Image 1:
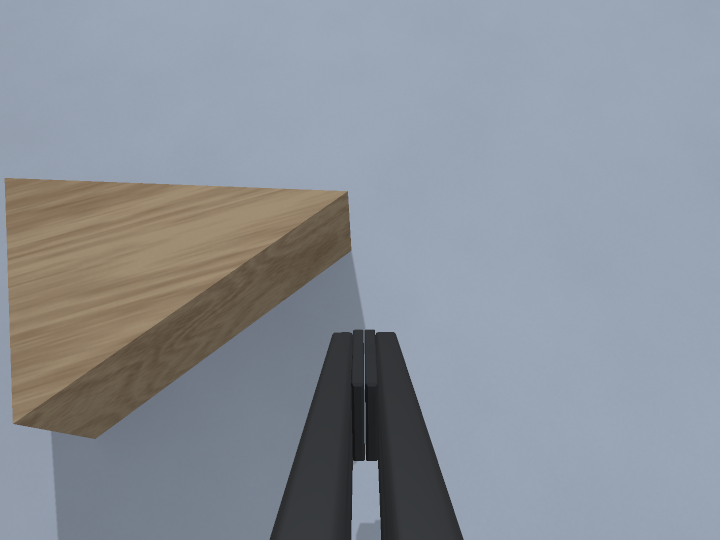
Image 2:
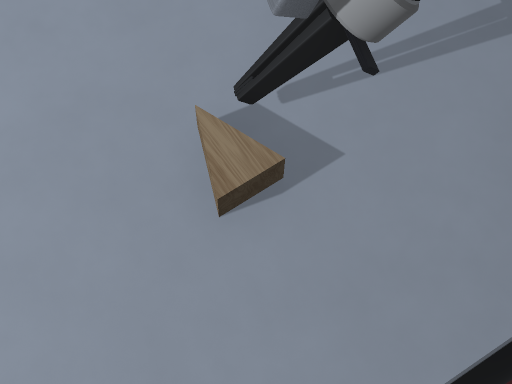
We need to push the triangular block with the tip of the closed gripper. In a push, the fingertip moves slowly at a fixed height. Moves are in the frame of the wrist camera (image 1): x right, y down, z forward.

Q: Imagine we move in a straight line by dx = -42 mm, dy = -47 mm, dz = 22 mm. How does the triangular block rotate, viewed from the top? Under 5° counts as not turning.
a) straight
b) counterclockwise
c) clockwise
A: b
